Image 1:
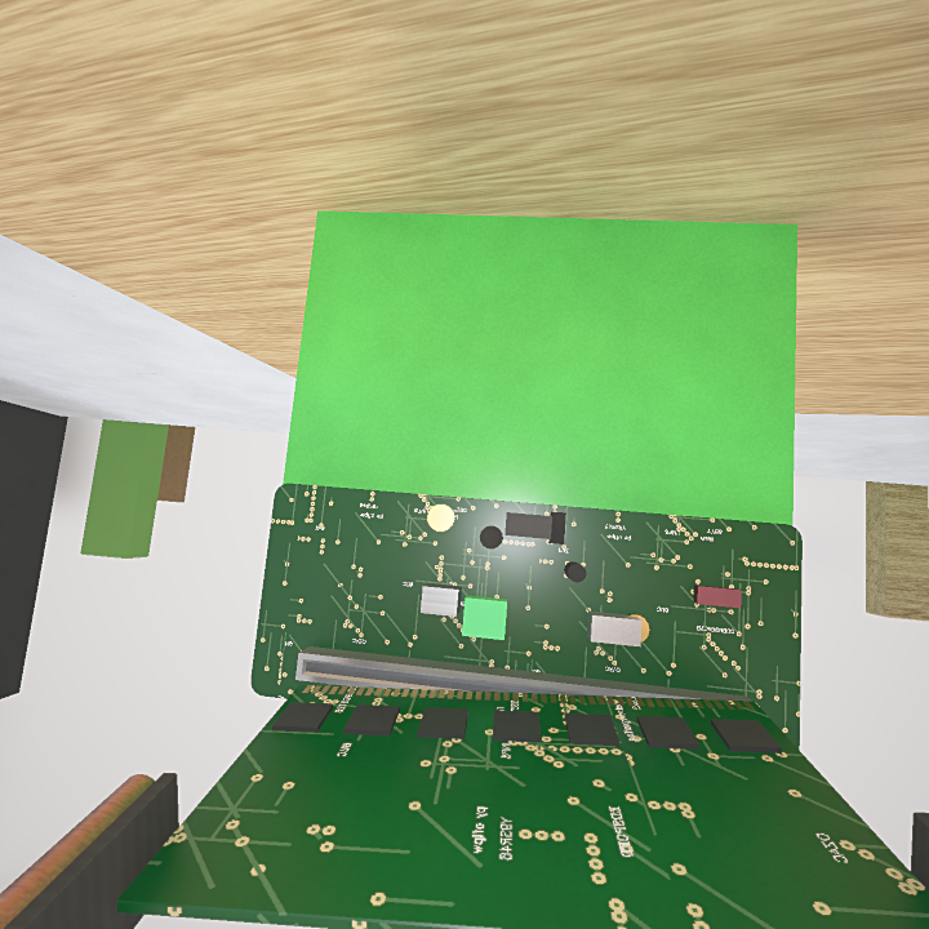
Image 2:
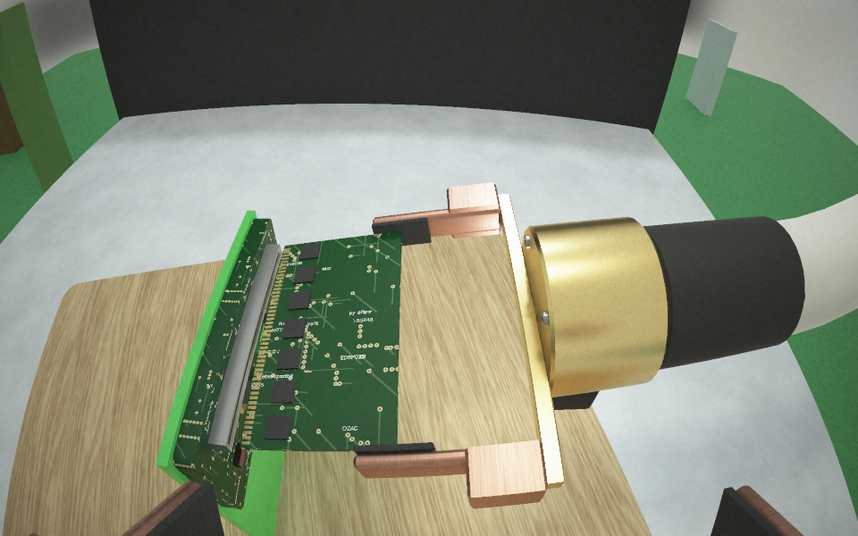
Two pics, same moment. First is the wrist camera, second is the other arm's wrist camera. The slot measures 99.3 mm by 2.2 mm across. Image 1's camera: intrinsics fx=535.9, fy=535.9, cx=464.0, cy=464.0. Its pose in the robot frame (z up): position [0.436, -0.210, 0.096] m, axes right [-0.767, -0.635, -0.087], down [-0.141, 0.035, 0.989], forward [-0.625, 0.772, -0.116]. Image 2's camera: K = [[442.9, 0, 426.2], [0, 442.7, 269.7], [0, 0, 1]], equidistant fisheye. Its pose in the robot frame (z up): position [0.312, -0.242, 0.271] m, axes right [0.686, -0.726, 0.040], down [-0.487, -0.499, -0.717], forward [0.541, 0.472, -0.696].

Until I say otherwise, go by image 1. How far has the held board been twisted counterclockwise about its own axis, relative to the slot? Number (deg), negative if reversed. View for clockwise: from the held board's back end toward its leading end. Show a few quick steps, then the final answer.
Across its leading end, its midline runs from x=311, y=688 to x=741, y=704
Matched to the slot, that would run from x=311, y=672 to x=740, y=720
So it's rolled about 4° counterclockwise
Answer: 4

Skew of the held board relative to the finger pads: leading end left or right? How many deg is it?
0°

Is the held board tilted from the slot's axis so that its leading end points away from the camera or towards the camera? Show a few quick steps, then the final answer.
Leading end at x=518, y=695
50 mm back along its center line: x=524, y=888
If it were straight, that would be at x=522, y=815
The difference has a component of 76.5 px away from the camera
At about 8.59 px/mm, that's 76.5 / 8.59 = 8.9 mm
Its back end leans asin(8.9 / 50) = 10° that way, so its leading end points towards the camera
Answer: Towards

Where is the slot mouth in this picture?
x=518, y=692

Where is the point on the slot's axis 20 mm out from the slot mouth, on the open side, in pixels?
x=519, y=723

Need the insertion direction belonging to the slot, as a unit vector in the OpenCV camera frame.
[0.09, 0.12, 0.99]

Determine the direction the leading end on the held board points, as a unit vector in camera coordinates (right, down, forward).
[0.09, -0.05, 0.99]

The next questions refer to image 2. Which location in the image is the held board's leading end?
x=263, y=333

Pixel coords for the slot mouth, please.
x=256, y=333

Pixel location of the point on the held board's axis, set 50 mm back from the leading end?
x=381, y=324

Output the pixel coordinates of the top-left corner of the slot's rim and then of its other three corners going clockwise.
x=278, y=252, x=279, y=256, x=231, y=440, x=229, y=437

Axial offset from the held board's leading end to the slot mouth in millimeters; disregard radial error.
3.0 mm

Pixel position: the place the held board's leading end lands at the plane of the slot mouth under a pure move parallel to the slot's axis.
x=256, y=333

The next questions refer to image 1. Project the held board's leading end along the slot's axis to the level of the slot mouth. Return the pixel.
x=518, y=691
